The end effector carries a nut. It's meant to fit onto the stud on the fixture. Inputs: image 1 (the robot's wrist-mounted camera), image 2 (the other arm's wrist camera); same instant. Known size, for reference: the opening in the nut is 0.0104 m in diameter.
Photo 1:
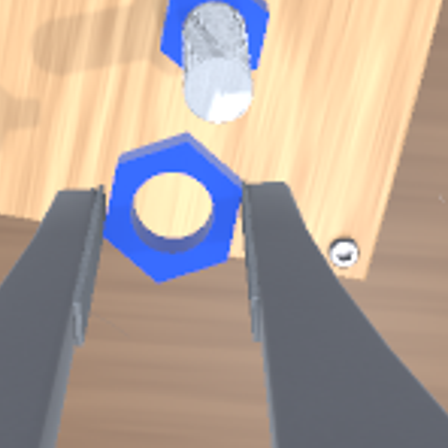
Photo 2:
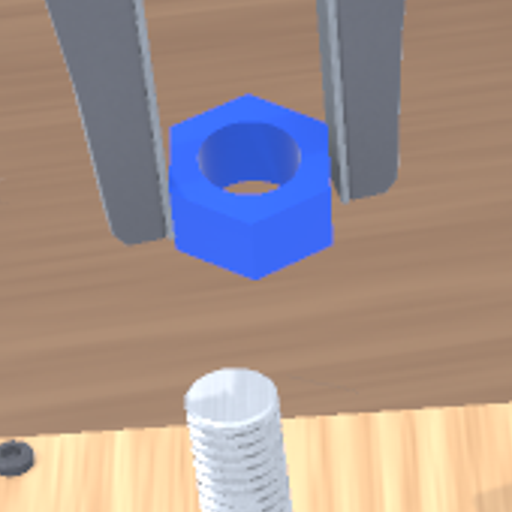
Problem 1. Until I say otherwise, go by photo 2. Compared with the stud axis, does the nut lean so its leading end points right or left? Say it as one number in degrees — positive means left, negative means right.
2

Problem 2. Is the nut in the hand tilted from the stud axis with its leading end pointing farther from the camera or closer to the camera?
Farther

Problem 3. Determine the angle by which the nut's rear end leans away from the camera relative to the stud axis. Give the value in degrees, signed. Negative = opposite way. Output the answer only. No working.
-12

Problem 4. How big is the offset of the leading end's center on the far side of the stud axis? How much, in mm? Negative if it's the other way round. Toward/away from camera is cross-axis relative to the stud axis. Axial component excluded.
10.7
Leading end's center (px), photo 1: [173, 199]
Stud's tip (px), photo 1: [218, 91]
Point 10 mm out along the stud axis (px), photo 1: [219, 115]
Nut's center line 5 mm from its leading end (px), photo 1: [172, 207]
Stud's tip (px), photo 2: [230, 395]
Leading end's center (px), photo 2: [253, 216]
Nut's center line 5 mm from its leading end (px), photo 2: [251, 182]
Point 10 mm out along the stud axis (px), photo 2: [220, 318]
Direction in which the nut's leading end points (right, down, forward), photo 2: [-0.06, 0.57, 0.82]
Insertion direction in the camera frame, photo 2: [0.01, 0.72, 0.70]
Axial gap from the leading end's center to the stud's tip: 14.6 mm
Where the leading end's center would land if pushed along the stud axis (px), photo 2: [267, 328]
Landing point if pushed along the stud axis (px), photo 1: [174, 158]
